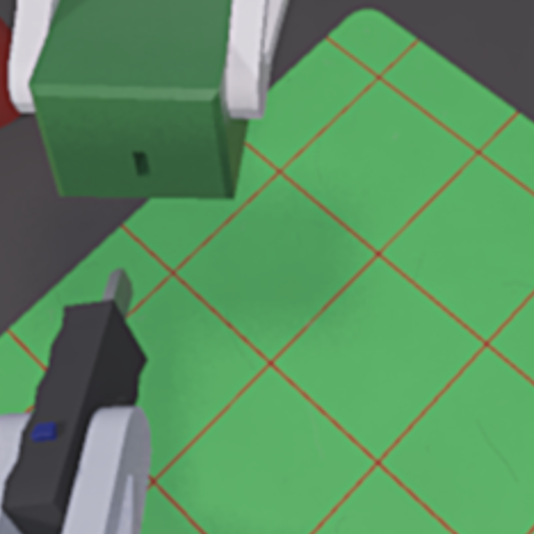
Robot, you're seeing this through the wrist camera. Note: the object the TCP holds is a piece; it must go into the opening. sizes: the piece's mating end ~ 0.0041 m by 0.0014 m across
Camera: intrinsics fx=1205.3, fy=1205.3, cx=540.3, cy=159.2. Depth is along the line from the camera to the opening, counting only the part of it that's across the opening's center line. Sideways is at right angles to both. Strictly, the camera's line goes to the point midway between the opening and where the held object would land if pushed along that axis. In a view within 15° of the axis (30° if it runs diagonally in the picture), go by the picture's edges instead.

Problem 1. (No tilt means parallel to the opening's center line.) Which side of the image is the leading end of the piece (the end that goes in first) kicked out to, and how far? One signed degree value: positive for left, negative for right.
-2°
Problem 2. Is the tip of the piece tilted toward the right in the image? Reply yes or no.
yes
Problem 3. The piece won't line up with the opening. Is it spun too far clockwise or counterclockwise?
It's spun 13° too far counterclockwise.
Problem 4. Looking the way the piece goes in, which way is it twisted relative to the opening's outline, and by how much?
Counterclockwise, 13°
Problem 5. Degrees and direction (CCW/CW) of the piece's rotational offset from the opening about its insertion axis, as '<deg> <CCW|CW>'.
13 CCW
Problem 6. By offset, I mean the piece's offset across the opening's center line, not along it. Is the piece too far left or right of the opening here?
right
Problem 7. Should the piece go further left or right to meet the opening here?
left
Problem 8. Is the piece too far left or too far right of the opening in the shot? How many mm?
Right, 1.3 mm
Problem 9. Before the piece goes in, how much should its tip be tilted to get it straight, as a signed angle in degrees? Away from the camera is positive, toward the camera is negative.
-3°
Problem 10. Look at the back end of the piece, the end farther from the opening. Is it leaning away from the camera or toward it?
Toward it
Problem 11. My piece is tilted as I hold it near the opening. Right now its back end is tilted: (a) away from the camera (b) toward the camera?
b
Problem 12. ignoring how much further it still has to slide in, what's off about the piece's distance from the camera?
it's too far
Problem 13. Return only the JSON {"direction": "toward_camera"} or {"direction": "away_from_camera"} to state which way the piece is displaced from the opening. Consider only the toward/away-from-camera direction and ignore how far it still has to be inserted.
{"direction": "away_from_camera"}
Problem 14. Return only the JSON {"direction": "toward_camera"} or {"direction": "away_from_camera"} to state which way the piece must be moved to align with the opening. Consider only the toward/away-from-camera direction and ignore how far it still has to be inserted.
{"direction": "toward_camera"}
